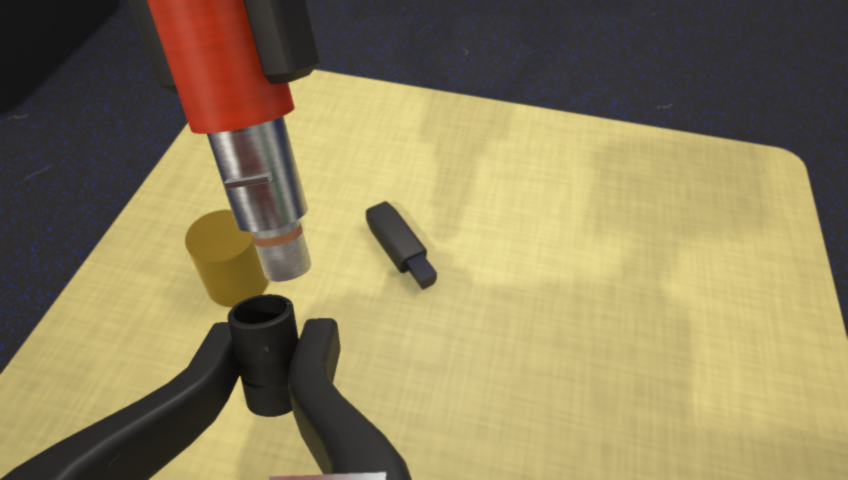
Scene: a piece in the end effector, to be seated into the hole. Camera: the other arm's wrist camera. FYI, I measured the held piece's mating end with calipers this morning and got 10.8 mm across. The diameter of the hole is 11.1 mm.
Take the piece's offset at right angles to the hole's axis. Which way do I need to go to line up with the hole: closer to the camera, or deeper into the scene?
Closer to the camera.
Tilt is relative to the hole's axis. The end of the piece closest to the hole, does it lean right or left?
It leans right.
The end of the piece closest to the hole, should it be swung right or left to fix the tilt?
It should be swung left.
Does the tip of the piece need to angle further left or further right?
Further left
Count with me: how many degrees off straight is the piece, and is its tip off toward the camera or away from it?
2 degrees, toward the camera.
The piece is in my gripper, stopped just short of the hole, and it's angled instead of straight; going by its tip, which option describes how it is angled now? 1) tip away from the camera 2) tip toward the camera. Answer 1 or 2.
2
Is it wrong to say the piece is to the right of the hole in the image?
No
